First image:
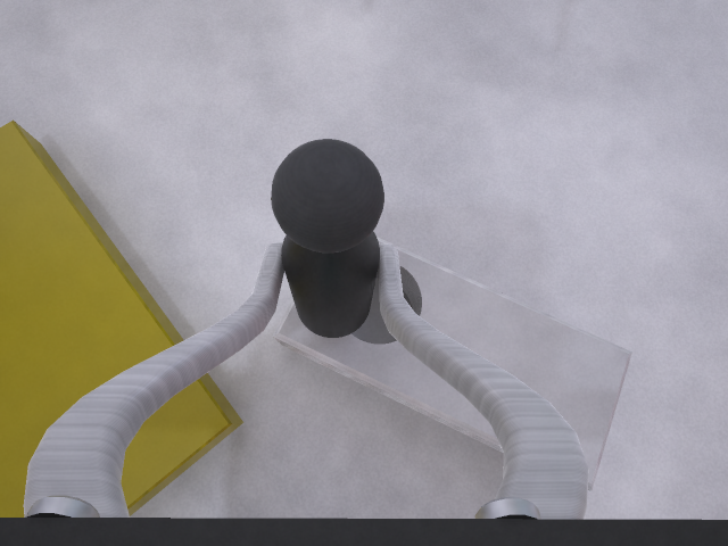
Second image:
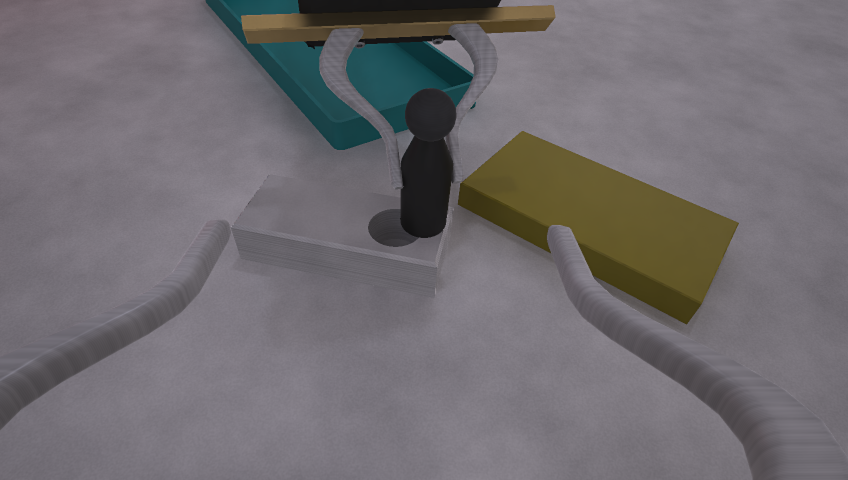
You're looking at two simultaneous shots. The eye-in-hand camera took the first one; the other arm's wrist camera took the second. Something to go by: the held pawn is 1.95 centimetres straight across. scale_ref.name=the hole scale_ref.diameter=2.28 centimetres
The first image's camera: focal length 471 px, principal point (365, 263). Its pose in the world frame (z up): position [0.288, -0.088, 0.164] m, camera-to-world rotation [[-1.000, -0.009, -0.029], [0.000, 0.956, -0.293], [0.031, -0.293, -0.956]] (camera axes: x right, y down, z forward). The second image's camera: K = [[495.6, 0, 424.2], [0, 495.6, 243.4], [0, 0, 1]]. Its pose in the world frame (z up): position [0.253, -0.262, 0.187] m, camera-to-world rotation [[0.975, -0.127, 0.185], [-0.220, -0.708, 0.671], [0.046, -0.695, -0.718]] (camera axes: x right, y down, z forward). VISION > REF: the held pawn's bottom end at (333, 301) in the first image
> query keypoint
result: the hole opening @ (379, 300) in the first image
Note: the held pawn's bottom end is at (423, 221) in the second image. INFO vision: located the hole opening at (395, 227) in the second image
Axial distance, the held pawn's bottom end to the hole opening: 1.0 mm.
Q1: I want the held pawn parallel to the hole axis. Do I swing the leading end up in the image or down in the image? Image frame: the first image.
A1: Up
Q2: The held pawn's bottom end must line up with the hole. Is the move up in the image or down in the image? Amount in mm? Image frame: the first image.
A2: 0.6 mm up
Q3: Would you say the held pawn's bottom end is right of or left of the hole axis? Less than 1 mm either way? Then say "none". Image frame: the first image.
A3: Left
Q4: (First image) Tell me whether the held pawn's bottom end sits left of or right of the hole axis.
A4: Left
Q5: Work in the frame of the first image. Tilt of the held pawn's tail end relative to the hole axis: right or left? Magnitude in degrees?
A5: 0.9 deg right
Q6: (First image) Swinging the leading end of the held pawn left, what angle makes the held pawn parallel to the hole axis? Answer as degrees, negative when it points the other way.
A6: -0.9
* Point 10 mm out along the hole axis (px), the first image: (381, 291)
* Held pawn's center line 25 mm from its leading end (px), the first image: (331, 266)
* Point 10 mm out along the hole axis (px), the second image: (395, 209)
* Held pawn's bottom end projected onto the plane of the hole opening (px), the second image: (423, 222)
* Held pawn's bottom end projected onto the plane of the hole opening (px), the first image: (333, 302)
